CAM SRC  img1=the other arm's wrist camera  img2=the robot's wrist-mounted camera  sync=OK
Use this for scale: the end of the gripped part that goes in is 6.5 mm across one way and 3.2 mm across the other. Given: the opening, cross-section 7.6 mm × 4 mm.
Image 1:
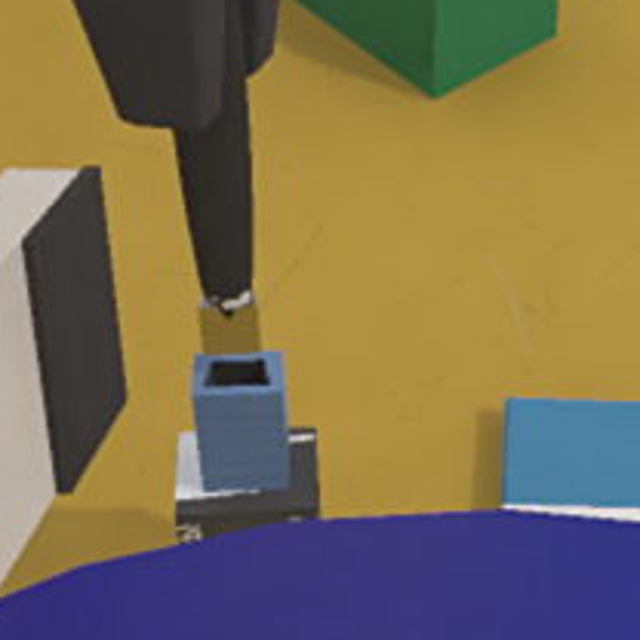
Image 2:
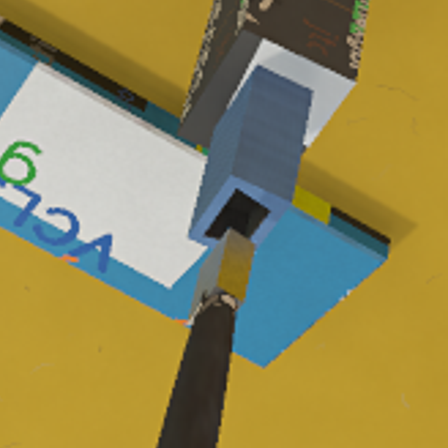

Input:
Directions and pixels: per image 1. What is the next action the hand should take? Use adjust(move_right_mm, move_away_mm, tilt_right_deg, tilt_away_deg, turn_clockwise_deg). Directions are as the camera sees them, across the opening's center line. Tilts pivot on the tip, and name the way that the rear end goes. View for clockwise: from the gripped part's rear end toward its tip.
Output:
adjust(0.2, 0.2, 0, 0, 0)
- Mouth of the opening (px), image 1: [237, 372]
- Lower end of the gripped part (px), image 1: [232, 345]
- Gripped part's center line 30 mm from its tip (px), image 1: [212, 145]
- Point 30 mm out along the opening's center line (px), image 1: [218, 179]
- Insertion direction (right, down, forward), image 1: [-0.08, 0.74, 0.67]
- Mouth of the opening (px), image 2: [238, 220]
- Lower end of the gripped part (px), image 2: [229, 252]
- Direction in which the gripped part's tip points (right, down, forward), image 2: [0.24, -0.73, 0.64]
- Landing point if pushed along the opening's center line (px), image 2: [237, 218]
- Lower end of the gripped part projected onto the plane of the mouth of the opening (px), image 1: [235, 374]
